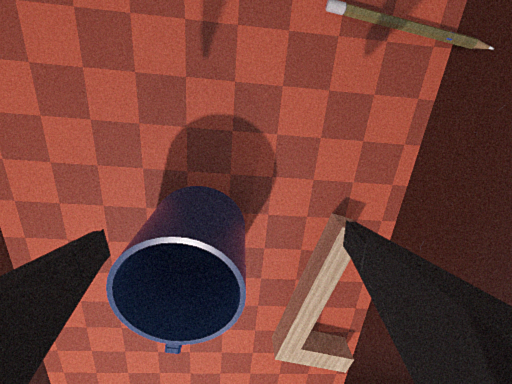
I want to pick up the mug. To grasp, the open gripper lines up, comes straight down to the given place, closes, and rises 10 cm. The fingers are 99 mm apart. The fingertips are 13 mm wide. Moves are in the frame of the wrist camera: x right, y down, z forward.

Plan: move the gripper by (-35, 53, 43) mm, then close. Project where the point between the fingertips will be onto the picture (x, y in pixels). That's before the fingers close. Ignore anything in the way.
(177, 312)

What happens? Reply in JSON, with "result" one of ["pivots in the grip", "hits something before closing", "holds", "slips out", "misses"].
{"result": "misses"}
